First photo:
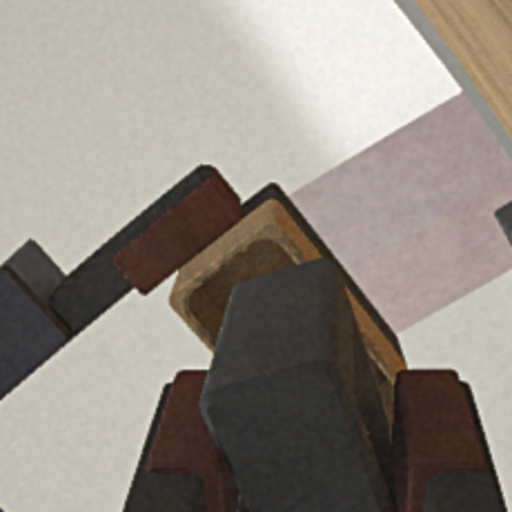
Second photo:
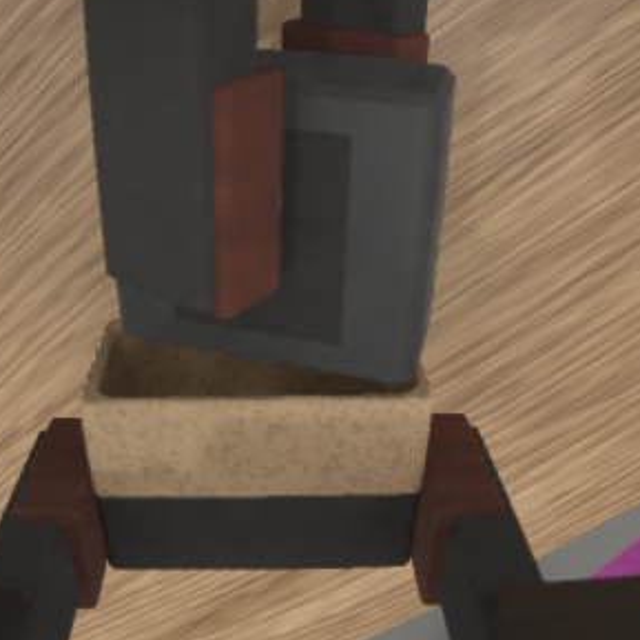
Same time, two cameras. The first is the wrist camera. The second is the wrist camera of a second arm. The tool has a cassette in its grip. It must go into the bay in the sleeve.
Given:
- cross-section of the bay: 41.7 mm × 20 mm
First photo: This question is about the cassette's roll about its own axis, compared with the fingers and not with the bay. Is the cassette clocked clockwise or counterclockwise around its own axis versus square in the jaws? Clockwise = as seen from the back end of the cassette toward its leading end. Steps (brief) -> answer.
Across its leading end, its midline runs from [274, 382] to [363, 357]
Square in the fingers, that would run from [272, 369] to [365, 369]
So it's rolled about 18° counterclockwise
So: Counterclockwise

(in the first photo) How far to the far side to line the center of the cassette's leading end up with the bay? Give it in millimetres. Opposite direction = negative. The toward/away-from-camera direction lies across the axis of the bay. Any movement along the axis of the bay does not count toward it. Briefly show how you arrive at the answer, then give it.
The first photo: leading end at [318, 369], bay at [298, 356]
The second photo: leading end at [277, 328], bay at [255, 353]
Let g be the gap along the axis, d the offset away from the first photo's camera, and s the offset to the right in the first photo
s ≈ 3.3 mm
In the first photo it looks 2.5 mm out along the axis: 0.43 g + 0.9 d - 0.03 s = 2.5
In the second photo it looks 3.5 mm out along the axis: 0.87 g - 0.27 d + 0.41 s = 3.5
Solving: g = 2.9 mm, d = 1.5 mm
So: -1.5

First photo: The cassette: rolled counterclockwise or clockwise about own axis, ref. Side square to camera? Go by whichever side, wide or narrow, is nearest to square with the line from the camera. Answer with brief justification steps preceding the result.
Across its leading end, its midline runs from [274, 382] to [363, 357]
Square to the camera, that would run from [272, 368] to [365, 371]
So it's rolled about 20° counterclockwise
So: Counterclockwise

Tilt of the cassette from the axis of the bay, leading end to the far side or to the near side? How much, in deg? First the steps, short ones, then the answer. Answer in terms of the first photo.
Leading end at [318, 369]
30 mm back along its center line: [314, 474]
If it were straight, that would be at [328, 465]
The difference has a component of 7.7 px to the far side
At about 5.85 px/mm, that's 7.7 / 5.85 = 1.3 mm
Its back end leans asin(1.3 / 30) = 2° that way, so its leading end points to the near side
So: 2° to the near side

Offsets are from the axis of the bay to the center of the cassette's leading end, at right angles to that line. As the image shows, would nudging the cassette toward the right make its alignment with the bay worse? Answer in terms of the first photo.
Yes

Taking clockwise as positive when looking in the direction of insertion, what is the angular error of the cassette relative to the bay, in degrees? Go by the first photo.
18°

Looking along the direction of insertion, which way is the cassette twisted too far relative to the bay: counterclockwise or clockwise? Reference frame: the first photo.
clockwise
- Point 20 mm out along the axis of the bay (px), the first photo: [301, 412]
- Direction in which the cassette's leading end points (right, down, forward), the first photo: [0.04, -0.47, 0.88]
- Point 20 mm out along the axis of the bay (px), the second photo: [253, 215]
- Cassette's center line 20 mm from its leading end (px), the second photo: [277, 192]
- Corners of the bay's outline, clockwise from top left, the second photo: [117, 323], [395, 320], [418, 391], [93, 395]
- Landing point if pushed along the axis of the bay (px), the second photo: [277, 346]
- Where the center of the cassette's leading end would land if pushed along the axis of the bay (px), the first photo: [317, 362]

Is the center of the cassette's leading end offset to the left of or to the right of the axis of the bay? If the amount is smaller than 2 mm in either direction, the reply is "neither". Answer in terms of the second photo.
Right

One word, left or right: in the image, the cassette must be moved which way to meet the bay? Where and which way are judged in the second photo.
left
